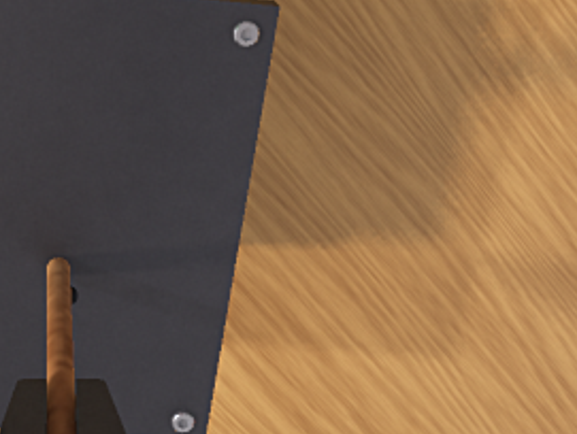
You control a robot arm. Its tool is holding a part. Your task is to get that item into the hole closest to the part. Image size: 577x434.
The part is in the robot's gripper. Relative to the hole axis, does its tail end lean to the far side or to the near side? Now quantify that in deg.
0°

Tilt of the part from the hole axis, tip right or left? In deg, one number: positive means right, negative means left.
0

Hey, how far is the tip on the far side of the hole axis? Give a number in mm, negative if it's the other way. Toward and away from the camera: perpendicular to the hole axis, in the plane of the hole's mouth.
-6.4

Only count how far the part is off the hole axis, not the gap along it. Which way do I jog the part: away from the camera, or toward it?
away
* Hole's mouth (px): (66, 295)
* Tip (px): (58, 267)
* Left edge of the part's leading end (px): (47, 267)
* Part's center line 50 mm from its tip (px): (61, 424)
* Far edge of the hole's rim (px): (66, 306)
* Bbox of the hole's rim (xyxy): [54, 285, 78, 306]
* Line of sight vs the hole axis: 30°
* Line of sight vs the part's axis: 28°

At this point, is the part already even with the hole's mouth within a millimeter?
Yes
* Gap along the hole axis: 0.2 mm
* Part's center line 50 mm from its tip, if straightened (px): (63, 426)
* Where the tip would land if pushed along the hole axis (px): (58, 266)
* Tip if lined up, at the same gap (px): (66, 296)
